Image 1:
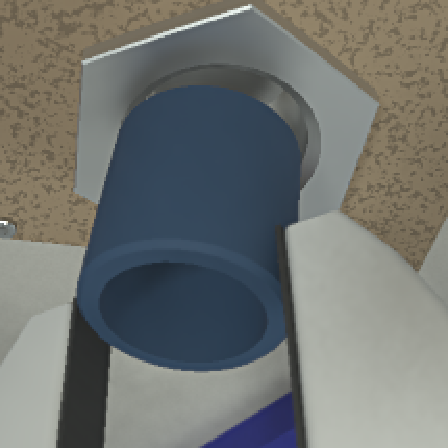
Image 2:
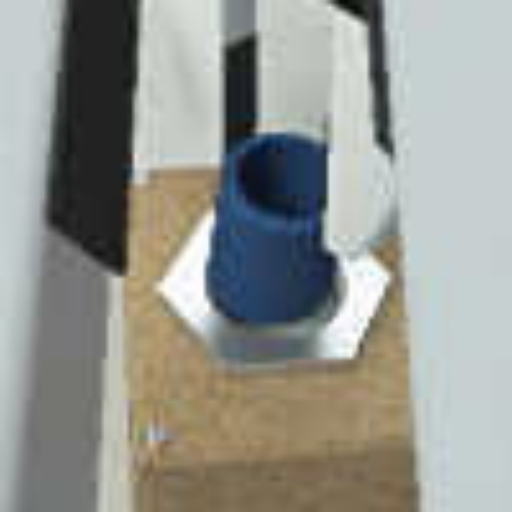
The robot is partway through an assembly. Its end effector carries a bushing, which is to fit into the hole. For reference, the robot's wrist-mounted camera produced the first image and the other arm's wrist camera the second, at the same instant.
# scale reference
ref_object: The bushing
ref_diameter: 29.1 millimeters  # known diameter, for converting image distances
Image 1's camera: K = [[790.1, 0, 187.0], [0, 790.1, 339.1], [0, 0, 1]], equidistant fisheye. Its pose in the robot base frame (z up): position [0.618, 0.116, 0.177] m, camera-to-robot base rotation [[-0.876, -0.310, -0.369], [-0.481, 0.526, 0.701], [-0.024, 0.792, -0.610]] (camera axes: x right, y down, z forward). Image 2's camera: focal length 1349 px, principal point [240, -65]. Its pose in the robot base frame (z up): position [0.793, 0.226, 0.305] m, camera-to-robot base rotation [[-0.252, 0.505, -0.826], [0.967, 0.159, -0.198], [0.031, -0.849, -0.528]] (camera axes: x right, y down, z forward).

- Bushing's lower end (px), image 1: [207, 158]
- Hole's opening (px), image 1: [219, 149]
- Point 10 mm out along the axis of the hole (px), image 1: [219, 189]
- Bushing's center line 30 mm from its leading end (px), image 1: [183, 312]
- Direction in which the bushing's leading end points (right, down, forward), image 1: [0.13, -0.82, 0.55]
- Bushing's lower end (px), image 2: [269, 272]
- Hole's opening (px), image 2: [275, 281]
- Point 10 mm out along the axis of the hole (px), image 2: [277, 249]
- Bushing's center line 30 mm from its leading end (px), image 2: [288, 180]
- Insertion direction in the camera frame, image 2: [-0.03, 0.85, 0.53]
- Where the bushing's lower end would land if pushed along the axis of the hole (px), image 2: [268, 288]
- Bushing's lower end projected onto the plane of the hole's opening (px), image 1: [208, 138]

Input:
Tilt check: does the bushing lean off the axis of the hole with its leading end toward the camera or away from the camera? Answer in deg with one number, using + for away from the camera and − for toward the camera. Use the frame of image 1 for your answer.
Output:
-4

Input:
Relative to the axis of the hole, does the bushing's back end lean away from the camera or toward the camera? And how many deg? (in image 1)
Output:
Away, 4°

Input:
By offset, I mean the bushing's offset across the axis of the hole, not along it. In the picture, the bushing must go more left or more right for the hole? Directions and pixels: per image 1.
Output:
More right

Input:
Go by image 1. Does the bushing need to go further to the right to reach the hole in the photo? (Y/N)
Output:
Y

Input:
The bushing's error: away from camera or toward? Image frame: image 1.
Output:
Toward the camera.

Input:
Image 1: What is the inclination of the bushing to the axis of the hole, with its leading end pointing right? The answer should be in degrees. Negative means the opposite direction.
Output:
6

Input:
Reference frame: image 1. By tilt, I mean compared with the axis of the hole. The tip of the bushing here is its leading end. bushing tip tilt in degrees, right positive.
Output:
6
